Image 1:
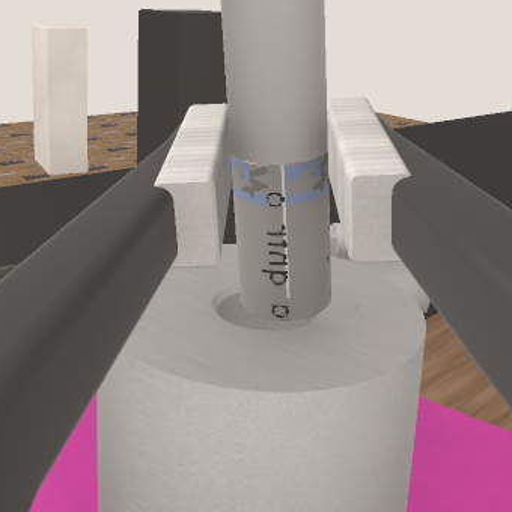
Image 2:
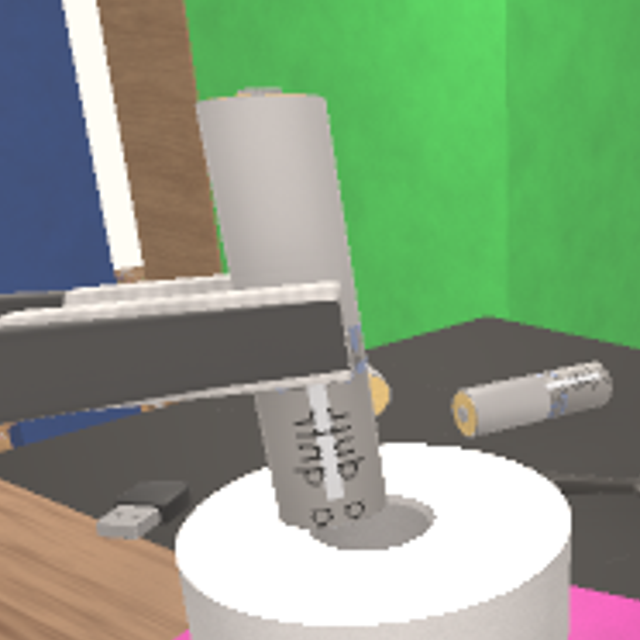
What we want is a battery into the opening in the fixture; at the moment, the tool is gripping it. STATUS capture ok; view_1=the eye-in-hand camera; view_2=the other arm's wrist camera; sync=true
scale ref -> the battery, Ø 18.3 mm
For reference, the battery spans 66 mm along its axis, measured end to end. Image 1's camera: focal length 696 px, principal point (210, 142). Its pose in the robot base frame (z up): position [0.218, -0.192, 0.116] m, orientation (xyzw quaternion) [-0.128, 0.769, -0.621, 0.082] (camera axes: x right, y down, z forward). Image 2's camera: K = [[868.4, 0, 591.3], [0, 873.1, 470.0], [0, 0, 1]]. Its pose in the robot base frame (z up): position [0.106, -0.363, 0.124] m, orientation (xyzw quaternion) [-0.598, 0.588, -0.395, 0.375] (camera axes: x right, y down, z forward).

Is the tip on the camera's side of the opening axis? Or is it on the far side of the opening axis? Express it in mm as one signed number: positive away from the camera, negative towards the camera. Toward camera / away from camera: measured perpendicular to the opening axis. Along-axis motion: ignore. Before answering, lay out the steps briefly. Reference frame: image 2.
Image 2: tip at (334, 509), opening at (372, 520)
Image 1: tip at (285, 297), opening at (264, 305)
Let g be the gap along the axis, d the offset away from image 2's camera, and s the offset to the right in image 2
s ≈ -6.3 mm
In image 2 it looks 2.6 mm out along the axis: 0.89 g + 0.45 d + 0.01 s = 2.6
In image 1 it looks 4.1 mm across the axis (right is positive): -1.0 d - 0.07 s = 4.1
Solving: g = 4.8 mm, d = -3.7 mm
Final answer: -3.7
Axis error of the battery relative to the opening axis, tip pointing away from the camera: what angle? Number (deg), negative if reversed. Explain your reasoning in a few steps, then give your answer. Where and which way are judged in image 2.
If it were straight, the battery would be seen about 64° from end-on
It's seen about 70° from end-on
Its top leans 70 - 64 = 6° away from the camera, so its tip points towards the camera
Final answer: -6
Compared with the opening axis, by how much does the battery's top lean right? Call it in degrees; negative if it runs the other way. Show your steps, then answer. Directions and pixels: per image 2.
Tip at (334, 509)
50 mm back along its center line: (280, 205)
If it were straight, that would be at (304, 207)
The difference has a component of 25.4 px left
At about 6.96 px/mm, that's 25.4 / 6.96 = 3.6 mm
Its top leans asin(3.6 / 50) = 4° that way, so its tip points right
Final answer: -4
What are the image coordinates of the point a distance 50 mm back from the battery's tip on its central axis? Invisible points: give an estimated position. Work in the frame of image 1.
(274, 51)
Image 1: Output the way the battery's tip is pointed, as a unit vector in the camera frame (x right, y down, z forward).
[0.07, 0.96, 0.28]
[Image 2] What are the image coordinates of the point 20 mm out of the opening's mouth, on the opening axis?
(364, 416)
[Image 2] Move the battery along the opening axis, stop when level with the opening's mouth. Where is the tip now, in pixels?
(337, 533)
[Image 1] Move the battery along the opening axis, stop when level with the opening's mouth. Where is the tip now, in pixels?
(284, 319)
